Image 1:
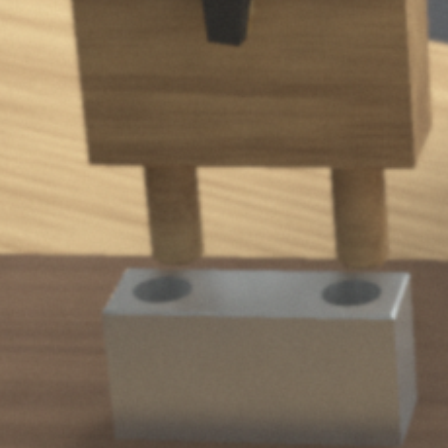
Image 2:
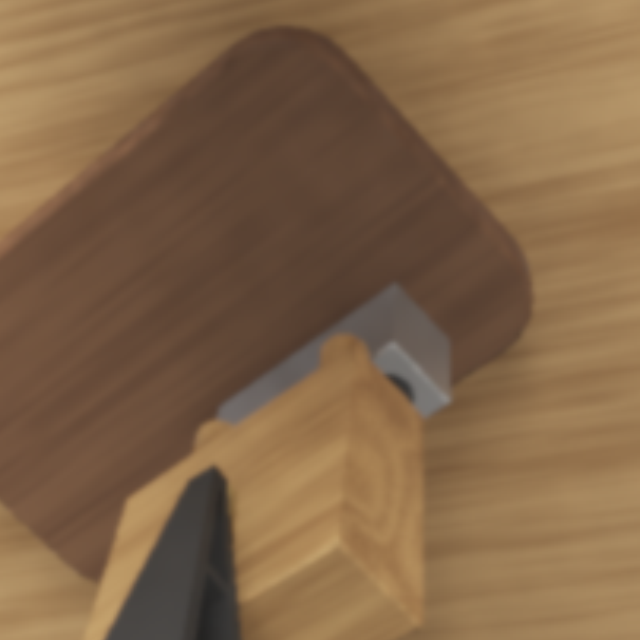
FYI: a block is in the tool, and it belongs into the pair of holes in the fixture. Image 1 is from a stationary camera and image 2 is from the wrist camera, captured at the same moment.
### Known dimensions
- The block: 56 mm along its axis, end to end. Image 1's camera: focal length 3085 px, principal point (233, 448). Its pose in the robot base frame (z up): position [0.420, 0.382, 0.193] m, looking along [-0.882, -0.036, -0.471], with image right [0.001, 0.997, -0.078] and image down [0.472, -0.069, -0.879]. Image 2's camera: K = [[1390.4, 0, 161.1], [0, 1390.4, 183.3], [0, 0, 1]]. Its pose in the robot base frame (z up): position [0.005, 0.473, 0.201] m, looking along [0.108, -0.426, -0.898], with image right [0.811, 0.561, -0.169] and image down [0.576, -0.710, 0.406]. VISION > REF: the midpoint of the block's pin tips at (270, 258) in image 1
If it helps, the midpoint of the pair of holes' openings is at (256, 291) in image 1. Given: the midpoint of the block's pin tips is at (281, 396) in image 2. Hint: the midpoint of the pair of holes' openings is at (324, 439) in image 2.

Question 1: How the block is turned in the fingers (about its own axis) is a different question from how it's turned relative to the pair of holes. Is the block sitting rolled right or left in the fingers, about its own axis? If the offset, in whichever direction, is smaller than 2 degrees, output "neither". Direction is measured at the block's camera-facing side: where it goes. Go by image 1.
Right

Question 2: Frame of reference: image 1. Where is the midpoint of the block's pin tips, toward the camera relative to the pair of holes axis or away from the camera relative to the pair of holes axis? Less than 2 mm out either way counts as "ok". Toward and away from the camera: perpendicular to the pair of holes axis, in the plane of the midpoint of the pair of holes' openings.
Away

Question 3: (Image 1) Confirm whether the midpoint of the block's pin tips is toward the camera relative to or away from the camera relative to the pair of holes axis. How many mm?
Away, 9.3 mm

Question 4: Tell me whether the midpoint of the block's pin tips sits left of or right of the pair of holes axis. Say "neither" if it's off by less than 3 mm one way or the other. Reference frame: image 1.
neither
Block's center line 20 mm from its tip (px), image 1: (258, 113)
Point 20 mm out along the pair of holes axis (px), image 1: (244, 144)
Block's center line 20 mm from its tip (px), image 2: (267, 477)
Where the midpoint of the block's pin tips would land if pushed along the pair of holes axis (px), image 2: (281, 395)
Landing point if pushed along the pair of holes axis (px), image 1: (270, 259)
